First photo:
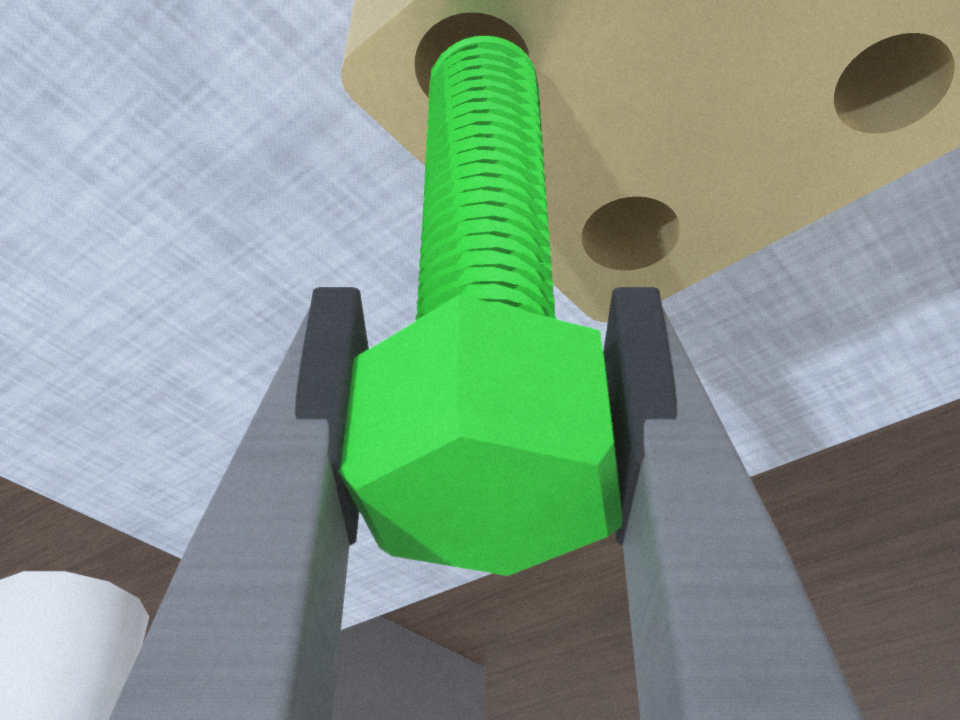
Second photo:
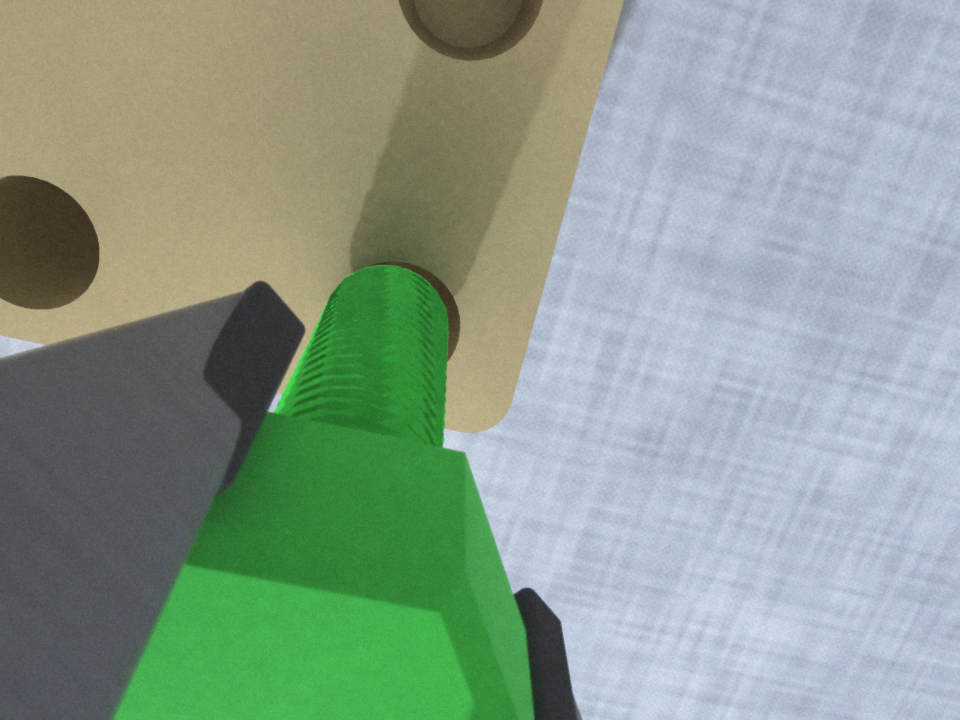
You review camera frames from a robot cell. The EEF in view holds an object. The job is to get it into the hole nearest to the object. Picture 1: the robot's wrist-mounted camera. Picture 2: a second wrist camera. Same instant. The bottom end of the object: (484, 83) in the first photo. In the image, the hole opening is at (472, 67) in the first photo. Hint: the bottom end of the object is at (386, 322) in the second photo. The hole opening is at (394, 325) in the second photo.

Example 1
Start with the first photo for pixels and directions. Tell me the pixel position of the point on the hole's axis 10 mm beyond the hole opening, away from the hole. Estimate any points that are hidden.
(472, 98)

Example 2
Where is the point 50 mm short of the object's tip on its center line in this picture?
(485, 275)

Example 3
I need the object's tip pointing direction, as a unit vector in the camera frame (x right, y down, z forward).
[0.00, -0.76, 0.65]

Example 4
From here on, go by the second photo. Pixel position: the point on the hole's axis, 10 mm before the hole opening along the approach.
(390, 346)

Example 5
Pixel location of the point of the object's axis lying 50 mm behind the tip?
(349, 472)

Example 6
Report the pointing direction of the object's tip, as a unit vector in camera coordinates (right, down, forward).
[-0.02, -0.36, 0.93]

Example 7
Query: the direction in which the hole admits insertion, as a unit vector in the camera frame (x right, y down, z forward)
[-0.03, -0.36, 0.93]

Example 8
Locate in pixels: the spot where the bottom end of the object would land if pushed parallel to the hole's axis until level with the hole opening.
(388, 313)

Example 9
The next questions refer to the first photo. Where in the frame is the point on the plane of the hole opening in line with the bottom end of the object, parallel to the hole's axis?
(484, 69)

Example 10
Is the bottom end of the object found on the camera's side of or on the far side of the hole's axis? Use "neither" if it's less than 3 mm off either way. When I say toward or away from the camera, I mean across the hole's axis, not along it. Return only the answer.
neither

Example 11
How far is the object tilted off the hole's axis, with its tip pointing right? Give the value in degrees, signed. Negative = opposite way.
0
